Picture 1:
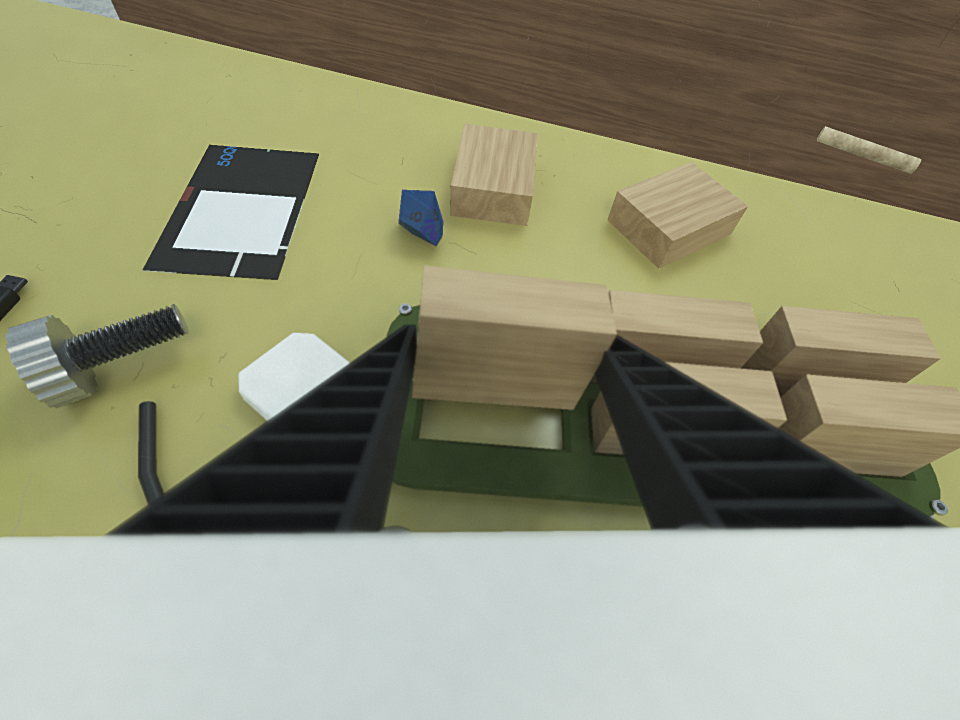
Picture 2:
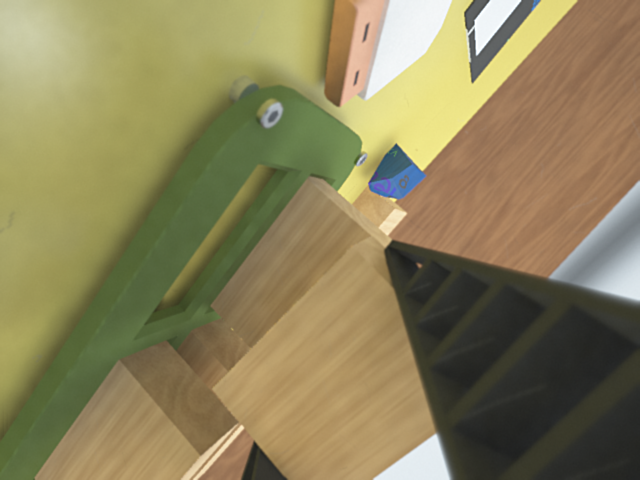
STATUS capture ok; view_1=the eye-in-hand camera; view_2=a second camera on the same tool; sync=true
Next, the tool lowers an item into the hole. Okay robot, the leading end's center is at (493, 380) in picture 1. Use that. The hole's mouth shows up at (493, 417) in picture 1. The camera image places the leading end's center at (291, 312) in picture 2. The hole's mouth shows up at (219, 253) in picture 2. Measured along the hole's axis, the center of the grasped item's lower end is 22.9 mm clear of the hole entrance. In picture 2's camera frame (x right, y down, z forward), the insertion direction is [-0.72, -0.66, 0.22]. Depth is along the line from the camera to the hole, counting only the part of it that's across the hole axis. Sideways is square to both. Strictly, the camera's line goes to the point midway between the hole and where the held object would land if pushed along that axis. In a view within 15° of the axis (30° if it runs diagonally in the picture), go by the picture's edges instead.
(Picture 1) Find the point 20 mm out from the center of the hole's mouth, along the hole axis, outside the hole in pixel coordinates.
(499, 388)

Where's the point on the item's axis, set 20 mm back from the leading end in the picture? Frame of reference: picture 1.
(506, 340)

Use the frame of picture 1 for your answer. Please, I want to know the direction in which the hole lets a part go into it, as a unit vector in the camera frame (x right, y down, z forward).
[-0.08, 0.56, 0.83]

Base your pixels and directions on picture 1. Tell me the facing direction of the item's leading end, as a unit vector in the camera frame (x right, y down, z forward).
[-0.16, 0.59, 0.79]

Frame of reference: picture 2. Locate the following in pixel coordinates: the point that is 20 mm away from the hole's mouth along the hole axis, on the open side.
(276, 310)

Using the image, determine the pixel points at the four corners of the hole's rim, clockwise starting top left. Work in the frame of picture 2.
(260, 169), (294, 176), (189, 316), (142, 333)

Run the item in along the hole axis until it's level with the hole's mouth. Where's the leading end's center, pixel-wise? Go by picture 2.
(226, 247)

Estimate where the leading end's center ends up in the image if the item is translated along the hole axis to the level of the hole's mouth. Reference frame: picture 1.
(487, 414)

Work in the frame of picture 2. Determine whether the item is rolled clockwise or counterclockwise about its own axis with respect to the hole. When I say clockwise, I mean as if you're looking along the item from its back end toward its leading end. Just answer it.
counterclockwise

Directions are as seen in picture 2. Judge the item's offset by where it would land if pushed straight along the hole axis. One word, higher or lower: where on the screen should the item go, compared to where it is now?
lower

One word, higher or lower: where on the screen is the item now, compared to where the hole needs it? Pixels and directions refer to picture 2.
higher

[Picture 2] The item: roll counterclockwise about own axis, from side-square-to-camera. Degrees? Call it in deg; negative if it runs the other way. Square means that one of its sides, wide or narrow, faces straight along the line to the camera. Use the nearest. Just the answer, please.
+29

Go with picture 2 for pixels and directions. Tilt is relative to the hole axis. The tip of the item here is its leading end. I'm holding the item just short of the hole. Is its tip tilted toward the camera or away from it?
Toward the camera.

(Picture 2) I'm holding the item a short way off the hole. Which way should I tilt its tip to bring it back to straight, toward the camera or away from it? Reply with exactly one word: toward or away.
away

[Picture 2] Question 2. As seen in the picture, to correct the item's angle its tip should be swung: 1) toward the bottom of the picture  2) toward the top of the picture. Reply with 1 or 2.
1

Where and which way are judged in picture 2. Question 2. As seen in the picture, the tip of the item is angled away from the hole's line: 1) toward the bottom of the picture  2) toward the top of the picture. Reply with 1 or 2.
2

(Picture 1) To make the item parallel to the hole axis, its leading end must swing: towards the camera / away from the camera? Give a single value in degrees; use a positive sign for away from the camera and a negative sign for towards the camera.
+3
